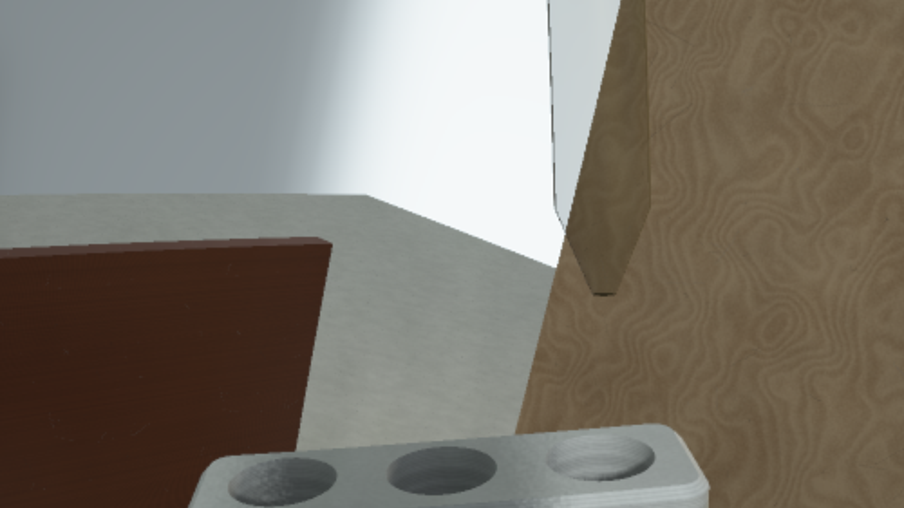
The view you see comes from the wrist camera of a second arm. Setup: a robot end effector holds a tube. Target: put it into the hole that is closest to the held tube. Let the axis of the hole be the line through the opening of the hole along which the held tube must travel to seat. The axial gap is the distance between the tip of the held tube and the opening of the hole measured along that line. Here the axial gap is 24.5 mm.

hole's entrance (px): (600, 456)
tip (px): (604, 294)
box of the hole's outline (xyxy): [544, 434, 654, 481]
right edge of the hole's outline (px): (655, 455)
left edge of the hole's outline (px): (545, 457)
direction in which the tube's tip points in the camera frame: [0.04, 0.98, 0.21]
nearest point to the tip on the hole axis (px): (597, 306)
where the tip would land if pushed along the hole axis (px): (606, 440)
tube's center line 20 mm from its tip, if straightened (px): (600, 165)
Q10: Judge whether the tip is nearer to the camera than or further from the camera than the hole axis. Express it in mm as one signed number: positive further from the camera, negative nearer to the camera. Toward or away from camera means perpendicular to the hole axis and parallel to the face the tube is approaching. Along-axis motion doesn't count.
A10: 6.3
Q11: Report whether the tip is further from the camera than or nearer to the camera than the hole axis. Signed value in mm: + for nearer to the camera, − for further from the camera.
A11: -6.3
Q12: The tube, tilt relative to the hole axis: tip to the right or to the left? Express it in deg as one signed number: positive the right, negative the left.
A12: -1
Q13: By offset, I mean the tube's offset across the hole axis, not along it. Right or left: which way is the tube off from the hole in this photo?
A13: It's off to the right.
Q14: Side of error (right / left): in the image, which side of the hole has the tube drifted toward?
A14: Right
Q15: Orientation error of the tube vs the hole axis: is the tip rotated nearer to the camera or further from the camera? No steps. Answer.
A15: nearer
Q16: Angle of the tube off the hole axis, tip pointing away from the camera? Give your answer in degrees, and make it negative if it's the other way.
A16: -8
